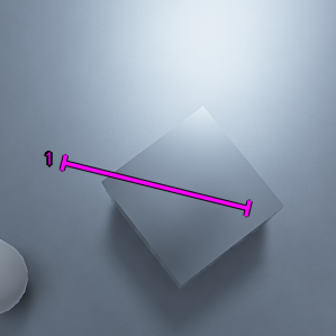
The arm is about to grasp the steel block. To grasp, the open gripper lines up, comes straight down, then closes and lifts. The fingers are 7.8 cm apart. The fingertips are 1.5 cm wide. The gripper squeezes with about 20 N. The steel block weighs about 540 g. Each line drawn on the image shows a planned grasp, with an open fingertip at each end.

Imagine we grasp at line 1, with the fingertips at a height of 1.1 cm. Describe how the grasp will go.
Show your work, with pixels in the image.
Open fingertips: [63, 162] and [247, 208]
Way in: a finger hits the steel block at [264, 219].
Answer: A finger hits the steel block on the way in.
